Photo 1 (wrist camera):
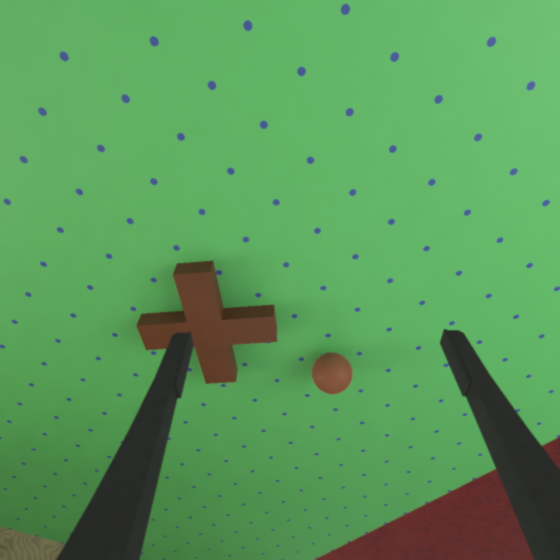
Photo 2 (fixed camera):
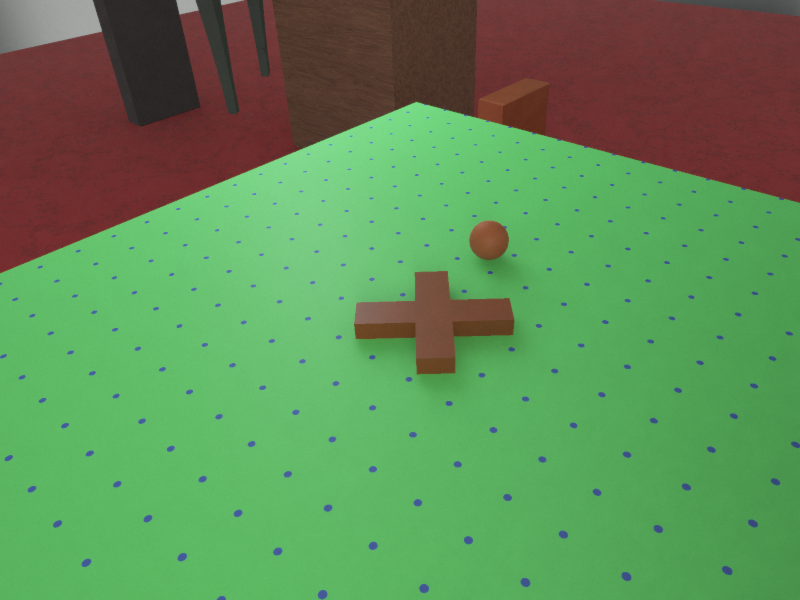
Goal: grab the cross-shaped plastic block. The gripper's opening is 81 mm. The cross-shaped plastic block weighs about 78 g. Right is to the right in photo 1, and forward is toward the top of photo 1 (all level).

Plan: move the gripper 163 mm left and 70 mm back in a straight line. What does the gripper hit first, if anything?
Nothing
